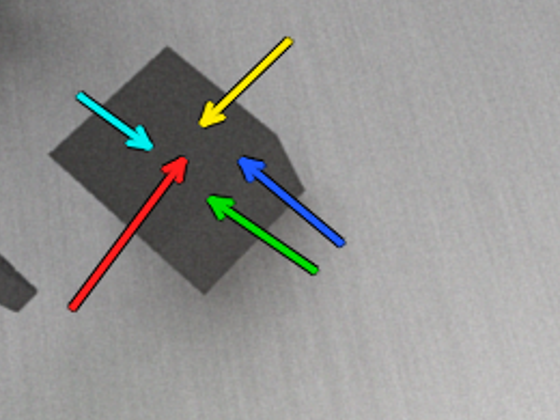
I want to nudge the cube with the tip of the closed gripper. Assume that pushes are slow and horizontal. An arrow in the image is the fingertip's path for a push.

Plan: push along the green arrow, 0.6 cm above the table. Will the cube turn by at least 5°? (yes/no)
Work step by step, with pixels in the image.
The push goes from (314, 270) to (211, 199).
In the image, it goes mostly left.
The center of mass is at (186, 173). Projected to the push's height, it's at (200, 191).
The push's line passes through the center of mass.
Pushing left, through the center of mass, slides it with almost no turn.
Answer: no
